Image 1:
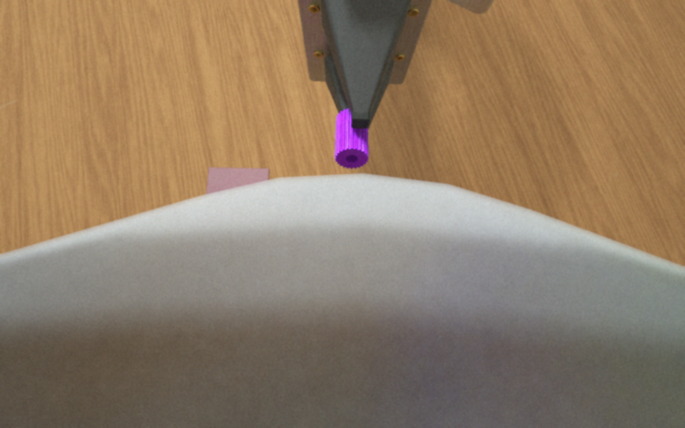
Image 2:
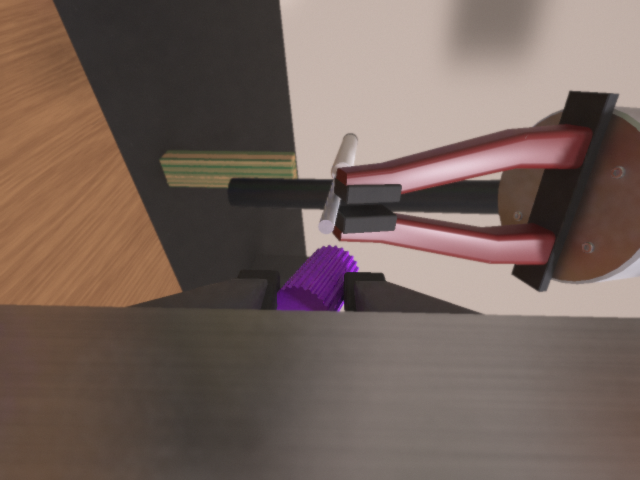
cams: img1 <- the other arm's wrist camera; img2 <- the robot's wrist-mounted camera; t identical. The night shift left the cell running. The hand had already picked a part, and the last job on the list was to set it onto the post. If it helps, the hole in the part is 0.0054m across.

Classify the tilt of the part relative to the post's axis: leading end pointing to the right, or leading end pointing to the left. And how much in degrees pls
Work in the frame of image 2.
14° right
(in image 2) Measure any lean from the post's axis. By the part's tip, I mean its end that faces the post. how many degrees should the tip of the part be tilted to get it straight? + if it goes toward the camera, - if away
-3°
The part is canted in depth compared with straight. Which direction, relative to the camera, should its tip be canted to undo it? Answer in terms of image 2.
Away from the camera
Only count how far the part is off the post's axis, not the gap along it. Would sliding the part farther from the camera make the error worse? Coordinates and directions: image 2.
Yes
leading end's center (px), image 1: [351, 158]
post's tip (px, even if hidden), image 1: [360, 205]
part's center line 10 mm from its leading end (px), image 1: [351, 141]
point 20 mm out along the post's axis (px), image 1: [360, 162]
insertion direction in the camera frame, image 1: [-0.03, 0.97, -0.25]
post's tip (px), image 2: [325, 227]
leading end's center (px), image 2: [334, 268]
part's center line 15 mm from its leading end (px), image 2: [314, 295]
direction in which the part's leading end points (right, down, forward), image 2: [0.36, -0.40, 0.84]
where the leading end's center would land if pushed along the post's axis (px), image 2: [339, 239]
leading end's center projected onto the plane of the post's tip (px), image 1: [350, 202]
